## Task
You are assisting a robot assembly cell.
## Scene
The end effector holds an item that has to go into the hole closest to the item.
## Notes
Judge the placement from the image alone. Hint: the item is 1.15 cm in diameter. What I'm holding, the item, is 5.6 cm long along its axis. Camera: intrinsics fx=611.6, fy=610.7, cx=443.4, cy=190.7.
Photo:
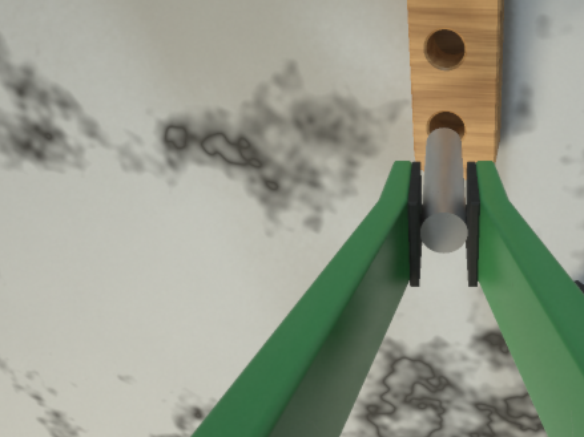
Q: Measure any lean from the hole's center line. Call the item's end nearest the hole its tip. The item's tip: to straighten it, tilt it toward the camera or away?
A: Toward, by 6°.
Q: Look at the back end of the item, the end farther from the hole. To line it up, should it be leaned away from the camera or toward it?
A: Away
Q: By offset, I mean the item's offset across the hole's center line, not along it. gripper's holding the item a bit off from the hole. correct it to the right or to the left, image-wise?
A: to the left
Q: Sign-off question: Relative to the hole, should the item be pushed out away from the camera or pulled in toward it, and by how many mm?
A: Out away from the camera, 7.2 mm
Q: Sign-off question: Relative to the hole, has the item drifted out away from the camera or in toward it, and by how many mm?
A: In toward the camera, 7.2 mm
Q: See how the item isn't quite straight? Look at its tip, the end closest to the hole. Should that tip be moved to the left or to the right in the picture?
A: Right
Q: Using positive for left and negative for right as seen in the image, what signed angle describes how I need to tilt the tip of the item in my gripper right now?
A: -8°
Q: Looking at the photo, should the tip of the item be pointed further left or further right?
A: It should be pointed further right.
